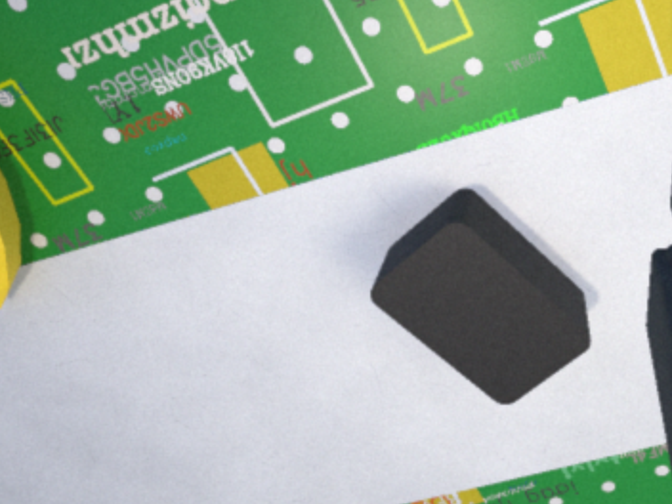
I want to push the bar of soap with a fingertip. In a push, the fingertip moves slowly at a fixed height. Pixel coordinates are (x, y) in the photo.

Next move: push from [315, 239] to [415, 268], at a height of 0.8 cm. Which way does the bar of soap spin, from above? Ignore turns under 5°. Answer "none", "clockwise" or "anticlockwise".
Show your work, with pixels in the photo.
In the photo, it goes mostly right.
The center of mass is at [485, 296]. Projected to the push's height, it's at [486, 289].
The push's line passes through the center of mass.
Pushing right, through the center of mass, slides it with almost no turn.
Answer: none
